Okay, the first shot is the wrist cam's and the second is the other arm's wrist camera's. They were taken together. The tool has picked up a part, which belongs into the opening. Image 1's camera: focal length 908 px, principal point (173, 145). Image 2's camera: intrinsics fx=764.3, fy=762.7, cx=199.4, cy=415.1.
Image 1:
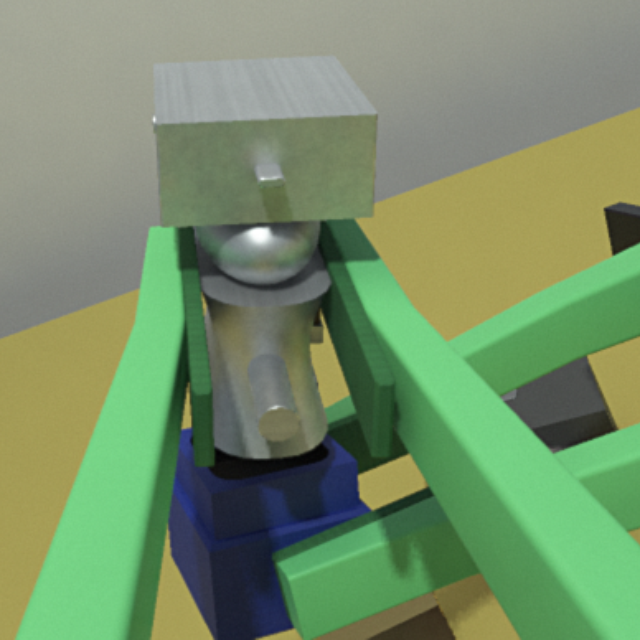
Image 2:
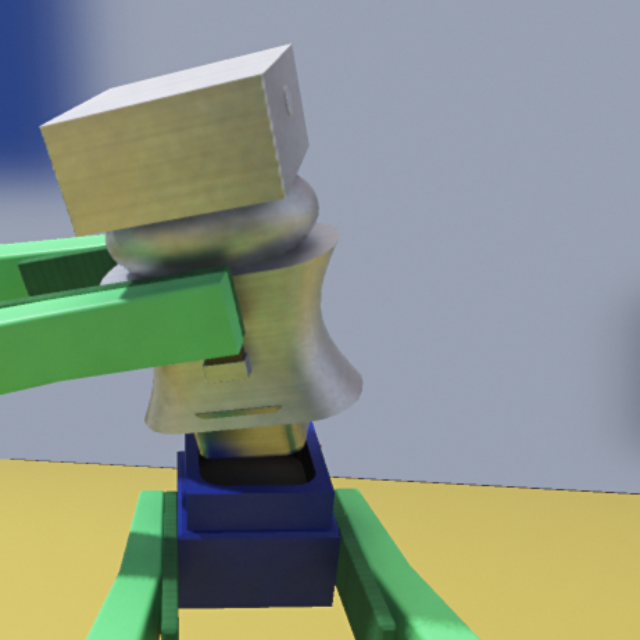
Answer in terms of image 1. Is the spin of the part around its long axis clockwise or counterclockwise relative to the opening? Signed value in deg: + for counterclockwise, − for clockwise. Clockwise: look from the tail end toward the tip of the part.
-14.8
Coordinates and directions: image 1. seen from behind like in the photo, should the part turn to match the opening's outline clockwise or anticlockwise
anticlockwise
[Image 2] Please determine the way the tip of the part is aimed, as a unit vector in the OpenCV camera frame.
[0.24, 0.85, 0.47]
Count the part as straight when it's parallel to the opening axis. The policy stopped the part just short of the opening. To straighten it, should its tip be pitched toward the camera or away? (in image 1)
Its tip should be pitched toward the camera.
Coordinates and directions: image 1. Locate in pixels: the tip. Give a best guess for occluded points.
(256, 414)
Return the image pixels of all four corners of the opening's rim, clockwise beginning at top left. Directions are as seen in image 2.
(196, 425), (301, 424), (319, 484), (199, 486)
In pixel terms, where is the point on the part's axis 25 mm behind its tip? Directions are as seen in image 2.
(225, 294)
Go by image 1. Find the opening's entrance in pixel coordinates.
(257, 445)
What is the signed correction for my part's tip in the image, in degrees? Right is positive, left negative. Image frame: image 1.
3.8°
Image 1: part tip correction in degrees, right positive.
3.8
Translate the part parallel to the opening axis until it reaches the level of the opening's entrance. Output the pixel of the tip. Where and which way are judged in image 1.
(259, 443)
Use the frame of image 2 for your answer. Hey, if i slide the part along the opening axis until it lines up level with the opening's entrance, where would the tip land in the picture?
(257, 455)
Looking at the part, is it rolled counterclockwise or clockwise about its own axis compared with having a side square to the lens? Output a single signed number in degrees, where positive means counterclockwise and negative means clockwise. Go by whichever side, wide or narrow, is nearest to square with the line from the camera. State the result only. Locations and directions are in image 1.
6.3
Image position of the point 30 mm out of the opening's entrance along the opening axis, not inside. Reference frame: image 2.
(262, 289)
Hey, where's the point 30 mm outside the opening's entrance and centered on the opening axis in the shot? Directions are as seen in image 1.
(241, 267)
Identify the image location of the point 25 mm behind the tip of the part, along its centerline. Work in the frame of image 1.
(255, 279)
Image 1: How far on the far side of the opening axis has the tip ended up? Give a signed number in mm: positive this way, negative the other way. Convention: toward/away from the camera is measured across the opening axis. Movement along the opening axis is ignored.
0.6
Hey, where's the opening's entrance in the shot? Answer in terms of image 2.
(254, 453)
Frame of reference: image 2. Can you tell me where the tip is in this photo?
(258, 429)
